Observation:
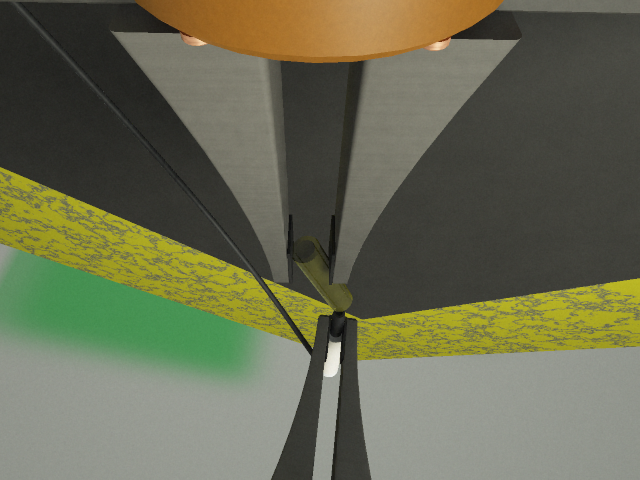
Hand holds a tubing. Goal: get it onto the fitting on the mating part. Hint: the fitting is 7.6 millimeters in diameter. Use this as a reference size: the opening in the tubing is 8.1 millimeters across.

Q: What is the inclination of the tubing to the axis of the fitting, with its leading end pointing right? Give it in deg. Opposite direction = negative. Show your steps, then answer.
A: Leading end at (340, 300)
50 mm back along its center line: (306, 250)
If it were straight, that would be at (350, 247)
The difference has a component of 42.9 px left
At about 2.6 px/mm, that's 42.9 / 2.6 = 16.5 mm
Its tail end leans asin(16.5 / 50) = 19° that way, so its leading end points right
Answer: 19
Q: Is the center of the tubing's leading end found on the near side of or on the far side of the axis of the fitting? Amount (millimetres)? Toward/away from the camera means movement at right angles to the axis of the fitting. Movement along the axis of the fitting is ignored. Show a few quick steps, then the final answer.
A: Leading end at (340, 300), fitting at (339, 312)
Gap along the axis ≈ 19.4 mm
Pushed straight on, it lands at (337, 314)
Its miss has a component of 2.6 px to the near side
Scale that way ≈ 1.77 px/mm
Offset = 2.6 / 1.77 = 1.5 mm
Answer: near side, 1.5 mm
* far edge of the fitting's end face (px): (340, 307)
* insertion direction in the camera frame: [-0.01, 0.52, 0.85]
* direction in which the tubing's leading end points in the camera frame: [0.32, 0.50, 0.80]
